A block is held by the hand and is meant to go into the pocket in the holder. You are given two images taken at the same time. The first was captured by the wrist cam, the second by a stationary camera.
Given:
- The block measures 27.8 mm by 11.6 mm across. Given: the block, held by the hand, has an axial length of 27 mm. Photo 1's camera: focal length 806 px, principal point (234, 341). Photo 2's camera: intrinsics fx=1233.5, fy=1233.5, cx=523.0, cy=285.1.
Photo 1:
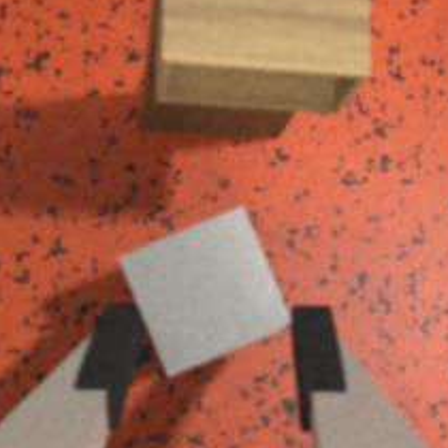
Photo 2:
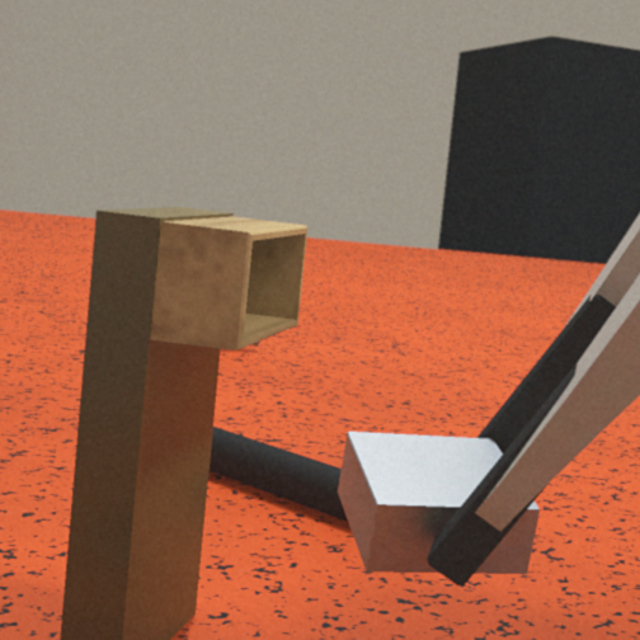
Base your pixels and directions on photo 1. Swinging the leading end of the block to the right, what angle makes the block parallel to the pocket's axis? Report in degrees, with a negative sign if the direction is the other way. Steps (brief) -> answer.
Leading end at (182, 234)
20 mm back along its center line: (218, 320)
If it were straight, that would be at (180, 327)
The difference has a component of 37.7 px to the right
At about 4.73 px/mm, that's 37.7 / 4.73 = 8.0 mm
Its tail end leans asin(8.0 / 20) = 24° that way, so its leading end points to the left
Final answer: 24
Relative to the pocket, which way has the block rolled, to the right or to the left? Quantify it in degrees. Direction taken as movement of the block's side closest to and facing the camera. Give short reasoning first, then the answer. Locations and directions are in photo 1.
Across its leading end, its midline runs from (121, 259) to (242, 208)
Matched to the pocket, that would run from (121, 258) to (241, 211)
So it's rolled about 10° to the left
Final answer: left, 10 degrees
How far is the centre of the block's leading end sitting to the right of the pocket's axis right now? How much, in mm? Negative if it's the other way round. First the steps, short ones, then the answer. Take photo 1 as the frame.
Leading end at (182, 234), pocket at (257, 89)
Gap along the axis ≈ 19.5 mm
Pushed straight in, it lands at (183, 144)
Its miss has a component of 72.9 px to the left
Scale that way ≈ 5.11 px/mm
Offset = 72.9 / 5.11 = 14.3 mm
Final answer: -14.3
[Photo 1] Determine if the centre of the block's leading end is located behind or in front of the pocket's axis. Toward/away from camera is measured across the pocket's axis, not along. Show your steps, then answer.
Photo 1: leading end at (182, 234), pocket at (257, 89)
Photo 2: leading end at (355, 497), pocket at (276, 283)
Let g be the gap along the axis, d the offset away from photo 1's camera, and s the offset to the right in photo 1
s ≈ -14.3 mm
In photo 1 it looks 29.3 mm out along the axis: 0.93 g + 0.37 d + 0.02 s = 29.3
In photo 2 it looks 33.4 mm across the axis (down is positive): 0.97 d - 0.24 s = 33.4
Solving: g = 19.5 mm, d = 30.9 mm
Final answer: behind
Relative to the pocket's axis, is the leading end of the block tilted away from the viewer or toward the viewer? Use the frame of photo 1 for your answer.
toward
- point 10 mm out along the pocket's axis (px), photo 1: (257, 145)
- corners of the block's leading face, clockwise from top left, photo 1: (117, 256), (242, 204), (242, 213), (125, 262)
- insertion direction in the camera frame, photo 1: [0.01, -1.00, 0.08]
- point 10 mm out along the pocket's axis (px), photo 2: (333, 290)
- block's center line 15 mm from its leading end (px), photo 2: (443, 500)
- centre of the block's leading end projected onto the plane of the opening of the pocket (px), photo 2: (240, 482)
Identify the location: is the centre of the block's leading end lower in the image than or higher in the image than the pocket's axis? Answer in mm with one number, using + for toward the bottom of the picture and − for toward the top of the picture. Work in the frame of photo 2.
33.8
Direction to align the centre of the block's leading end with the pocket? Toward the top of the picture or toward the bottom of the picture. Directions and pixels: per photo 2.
up
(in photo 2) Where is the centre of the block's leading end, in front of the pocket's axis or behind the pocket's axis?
in front
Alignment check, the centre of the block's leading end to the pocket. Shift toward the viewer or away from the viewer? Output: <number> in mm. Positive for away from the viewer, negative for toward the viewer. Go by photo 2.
3.7
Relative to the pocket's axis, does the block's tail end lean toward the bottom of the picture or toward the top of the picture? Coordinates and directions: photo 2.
up
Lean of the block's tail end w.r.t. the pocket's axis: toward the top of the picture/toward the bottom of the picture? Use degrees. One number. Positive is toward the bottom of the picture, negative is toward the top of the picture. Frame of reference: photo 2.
-4
